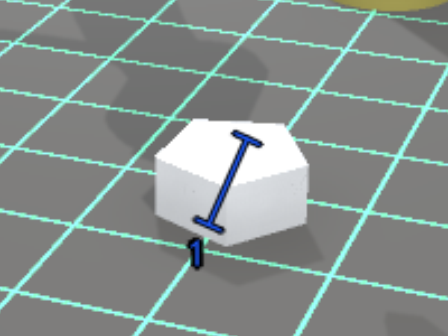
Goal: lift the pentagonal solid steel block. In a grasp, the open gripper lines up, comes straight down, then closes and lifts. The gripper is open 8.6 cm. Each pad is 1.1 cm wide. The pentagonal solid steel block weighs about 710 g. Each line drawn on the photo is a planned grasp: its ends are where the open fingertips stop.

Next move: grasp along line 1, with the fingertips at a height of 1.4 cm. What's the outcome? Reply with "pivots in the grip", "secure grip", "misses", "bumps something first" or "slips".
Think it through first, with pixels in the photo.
Open fingertips: (208, 224) and (247, 138)
Way in: clear.
The fingers overlap it by 1.6 cm from their tips.
Width at the pads: 6.4 cm
Once gripped, the pads press on it about 10° from head-on.
Weight: about 710 g
Center of mass: (233, 178), 0.3 cm horizontally from the middle of where it's gripped
The pads can hold that.
Answer: secure grip
